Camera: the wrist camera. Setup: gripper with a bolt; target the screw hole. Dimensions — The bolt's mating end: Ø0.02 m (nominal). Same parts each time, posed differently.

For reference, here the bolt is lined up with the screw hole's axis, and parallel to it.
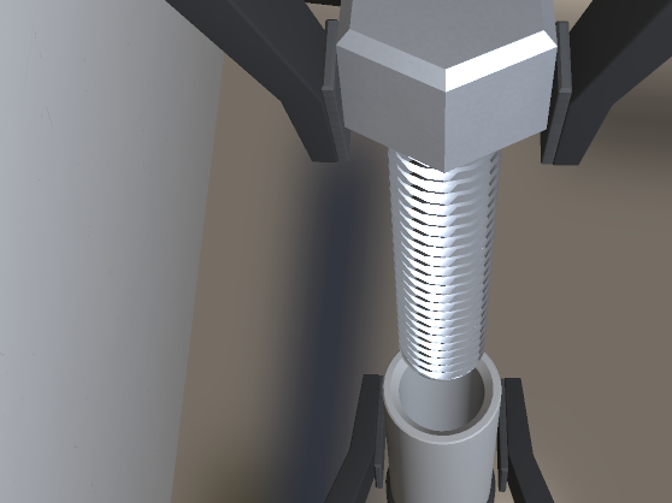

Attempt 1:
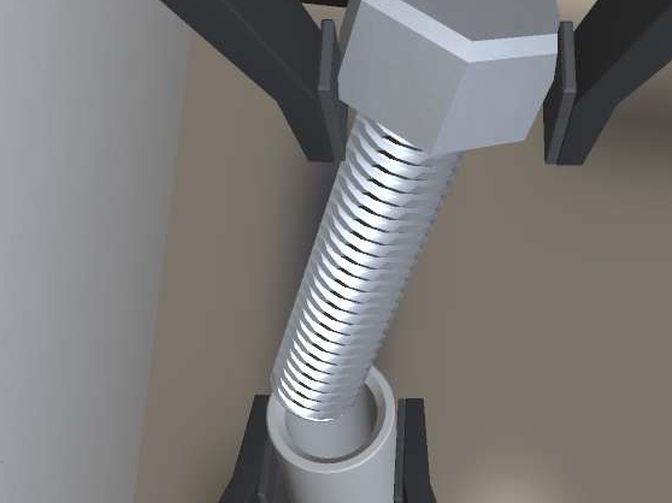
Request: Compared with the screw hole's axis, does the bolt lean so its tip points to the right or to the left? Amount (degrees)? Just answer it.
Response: 19° left
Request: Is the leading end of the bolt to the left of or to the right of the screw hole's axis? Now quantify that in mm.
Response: 2 mm left
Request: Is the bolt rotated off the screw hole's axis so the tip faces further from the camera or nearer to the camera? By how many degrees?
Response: 5° nearer
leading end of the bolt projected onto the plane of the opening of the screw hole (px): [319, 408]
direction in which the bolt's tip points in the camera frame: [-0.27, 0.73, 0.62]
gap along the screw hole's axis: 12 mm

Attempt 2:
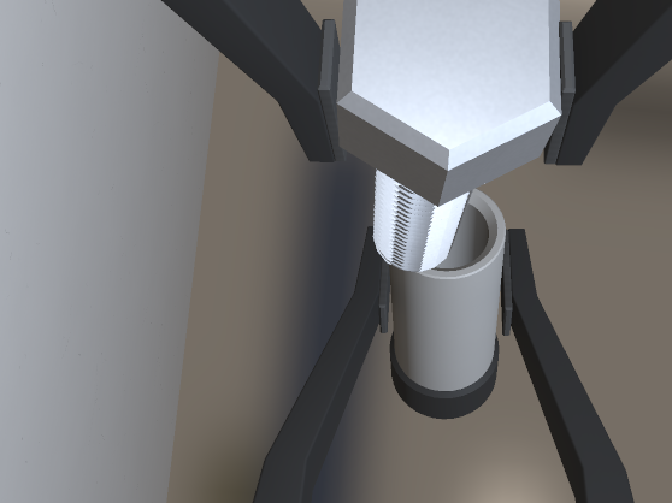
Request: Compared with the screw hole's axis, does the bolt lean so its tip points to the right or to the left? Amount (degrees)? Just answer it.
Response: 4° left
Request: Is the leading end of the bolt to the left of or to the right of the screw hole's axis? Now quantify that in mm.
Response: 8 mm left
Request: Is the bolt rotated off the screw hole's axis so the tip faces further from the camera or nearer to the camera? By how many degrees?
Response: 20° further
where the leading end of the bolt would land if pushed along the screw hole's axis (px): [414, 240]
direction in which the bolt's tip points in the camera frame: [-0.04, 0.34, 0.94]
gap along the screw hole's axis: 3 mm

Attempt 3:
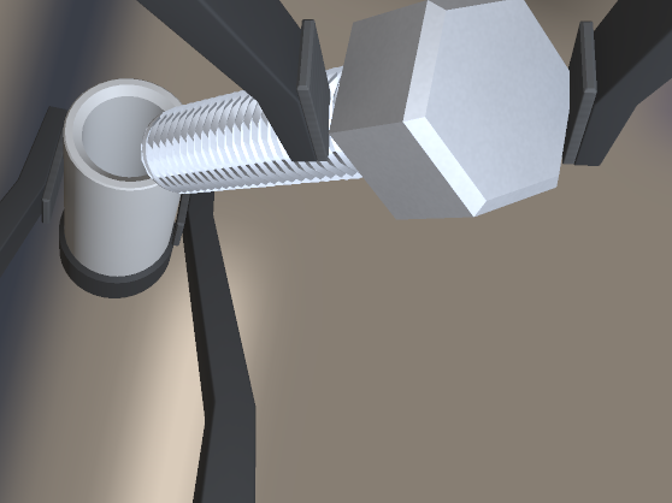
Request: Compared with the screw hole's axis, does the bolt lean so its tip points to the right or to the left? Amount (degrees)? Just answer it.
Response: 23° left
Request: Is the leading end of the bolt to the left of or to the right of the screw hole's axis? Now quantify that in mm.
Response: 12 mm right
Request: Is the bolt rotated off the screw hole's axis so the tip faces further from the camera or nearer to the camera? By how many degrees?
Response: 17° further
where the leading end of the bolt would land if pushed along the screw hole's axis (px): [178, 159]
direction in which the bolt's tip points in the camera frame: [-0.63, 0.08, 0.78]
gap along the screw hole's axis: 5 mm

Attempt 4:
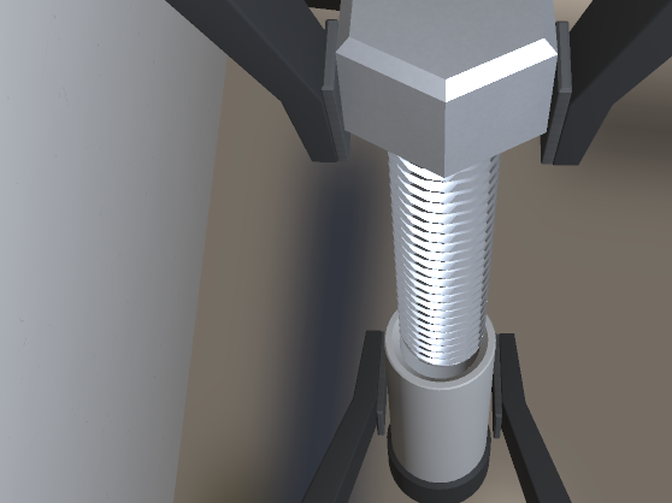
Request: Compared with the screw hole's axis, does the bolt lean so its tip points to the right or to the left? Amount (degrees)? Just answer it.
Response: 0°
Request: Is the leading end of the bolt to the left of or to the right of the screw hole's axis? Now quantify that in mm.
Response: 1 mm right
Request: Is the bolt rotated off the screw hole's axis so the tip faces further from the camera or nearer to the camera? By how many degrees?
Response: 3° further
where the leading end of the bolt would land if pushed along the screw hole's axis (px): [441, 386]
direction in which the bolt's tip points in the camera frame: [0.03, 0.61, 0.79]
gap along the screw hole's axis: 28 mm

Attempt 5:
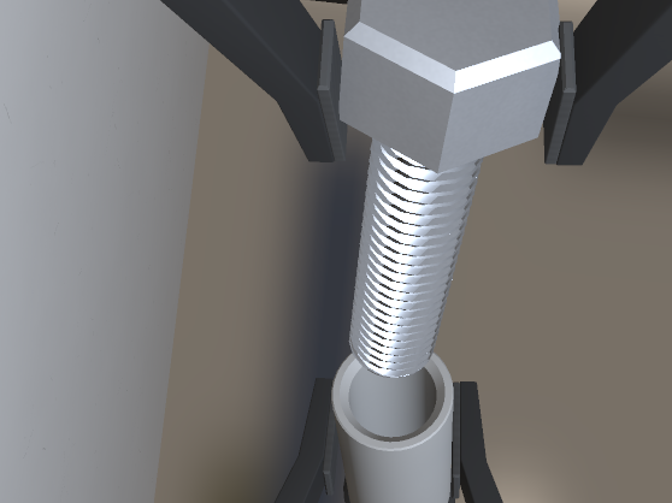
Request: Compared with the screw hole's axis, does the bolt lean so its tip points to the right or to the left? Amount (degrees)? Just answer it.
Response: 7° left
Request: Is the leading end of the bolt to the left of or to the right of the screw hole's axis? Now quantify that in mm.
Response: 1 mm right
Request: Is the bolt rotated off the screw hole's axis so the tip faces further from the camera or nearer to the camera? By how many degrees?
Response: 1° further
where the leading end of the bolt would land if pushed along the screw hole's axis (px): [394, 374]
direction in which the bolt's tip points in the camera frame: [-0.09, 0.64, 0.77]
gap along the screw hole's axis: 17 mm

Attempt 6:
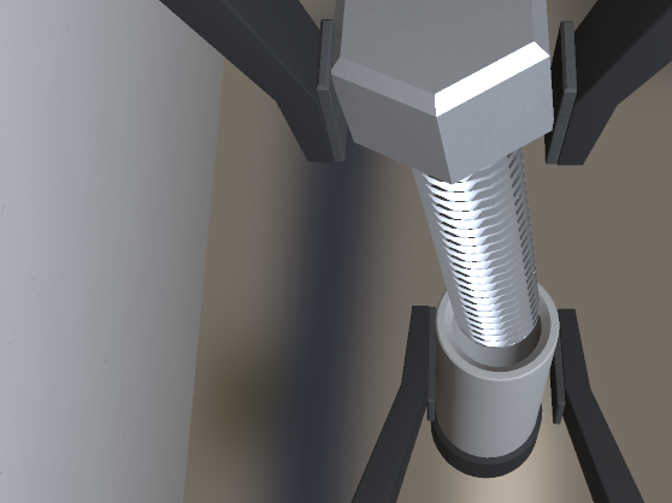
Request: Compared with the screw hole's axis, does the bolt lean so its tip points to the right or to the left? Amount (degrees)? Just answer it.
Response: 8° right
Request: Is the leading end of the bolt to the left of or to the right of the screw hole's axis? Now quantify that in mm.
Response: 0 mm
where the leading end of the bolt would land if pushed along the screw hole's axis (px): [495, 320]
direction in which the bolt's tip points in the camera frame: [0.17, 0.55, 0.82]
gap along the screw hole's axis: 6 mm

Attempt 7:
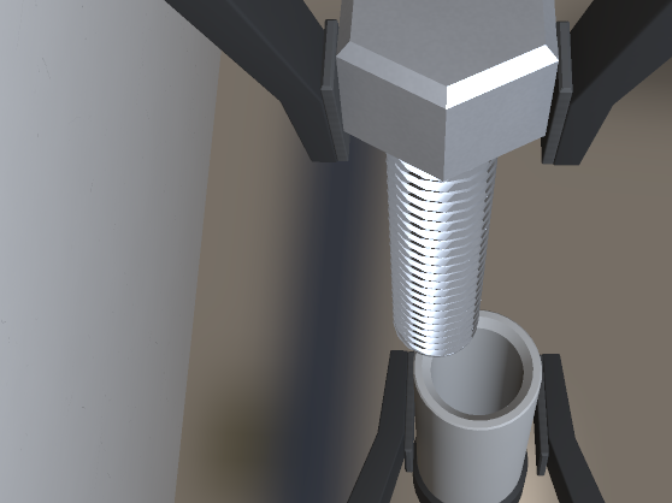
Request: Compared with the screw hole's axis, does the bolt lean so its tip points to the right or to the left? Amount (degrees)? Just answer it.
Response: 1° left
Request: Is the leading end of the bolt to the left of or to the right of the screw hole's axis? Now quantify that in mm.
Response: 10 mm left
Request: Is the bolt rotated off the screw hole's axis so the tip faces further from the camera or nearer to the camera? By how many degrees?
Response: 1° further
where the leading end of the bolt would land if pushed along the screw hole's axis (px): [436, 323]
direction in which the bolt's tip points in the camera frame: [0.01, 0.58, 0.81]
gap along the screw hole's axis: 2 mm
